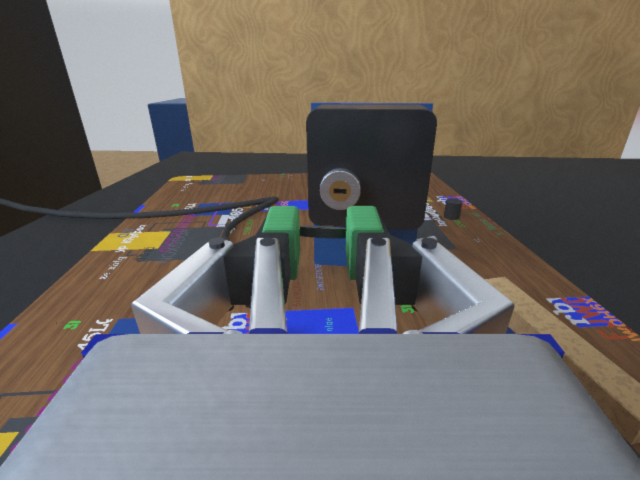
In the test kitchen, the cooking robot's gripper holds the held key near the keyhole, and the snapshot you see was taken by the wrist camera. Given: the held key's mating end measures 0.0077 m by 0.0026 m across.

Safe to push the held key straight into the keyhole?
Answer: Not yet. Tilt the held key's tail end 5° to the right and 21° further from the camera, pivoting on its leading end. Shift the held key 0.9 mm nearer to the camera. Then guide it straight in.
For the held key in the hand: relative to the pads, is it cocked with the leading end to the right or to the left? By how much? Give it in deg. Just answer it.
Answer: 7° right
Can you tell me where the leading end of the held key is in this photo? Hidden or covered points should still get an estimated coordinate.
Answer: (331, 228)
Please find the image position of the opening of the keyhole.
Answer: (339, 191)
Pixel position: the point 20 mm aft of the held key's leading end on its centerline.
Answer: (326, 230)
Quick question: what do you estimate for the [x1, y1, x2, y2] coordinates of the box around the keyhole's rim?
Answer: [333, 188, 346, 193]
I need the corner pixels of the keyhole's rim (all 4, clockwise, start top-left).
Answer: (333, 188), (346, 188), (346, 193), (333, 193)
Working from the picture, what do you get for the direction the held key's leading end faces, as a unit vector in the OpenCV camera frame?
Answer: [0.12, -0.08, 0.99]
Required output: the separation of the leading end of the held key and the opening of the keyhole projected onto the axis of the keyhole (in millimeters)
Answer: 53.8
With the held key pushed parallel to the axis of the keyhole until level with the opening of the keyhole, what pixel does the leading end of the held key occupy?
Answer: (339, 192)
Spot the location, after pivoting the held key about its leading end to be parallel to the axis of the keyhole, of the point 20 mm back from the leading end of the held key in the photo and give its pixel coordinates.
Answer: (326, 247)
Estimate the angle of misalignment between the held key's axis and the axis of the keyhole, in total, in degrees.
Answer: 22
